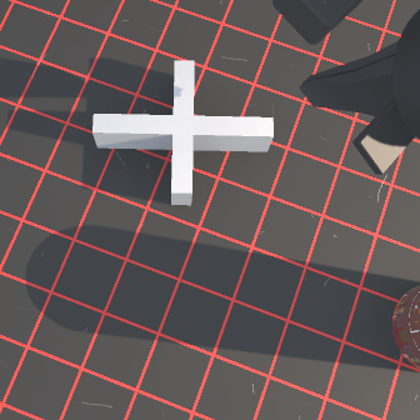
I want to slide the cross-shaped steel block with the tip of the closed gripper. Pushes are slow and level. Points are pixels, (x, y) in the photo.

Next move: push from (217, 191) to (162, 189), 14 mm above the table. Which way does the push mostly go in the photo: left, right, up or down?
left

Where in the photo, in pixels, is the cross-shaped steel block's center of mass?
(183, 133)

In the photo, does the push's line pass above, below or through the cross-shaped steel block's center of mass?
Below it

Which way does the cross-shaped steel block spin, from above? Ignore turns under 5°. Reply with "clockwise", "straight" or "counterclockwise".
clockwise
